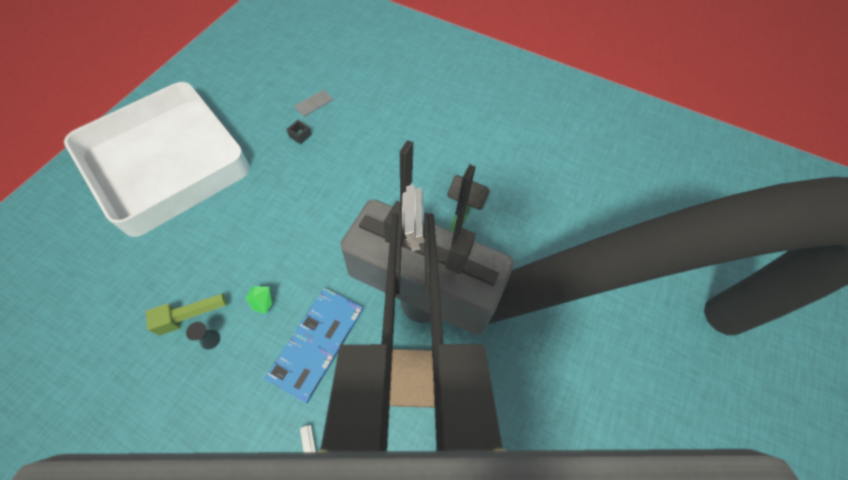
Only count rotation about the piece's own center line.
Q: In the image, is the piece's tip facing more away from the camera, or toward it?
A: away

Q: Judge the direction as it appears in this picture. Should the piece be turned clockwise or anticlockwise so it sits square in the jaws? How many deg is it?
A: clockwise, 19 degrees
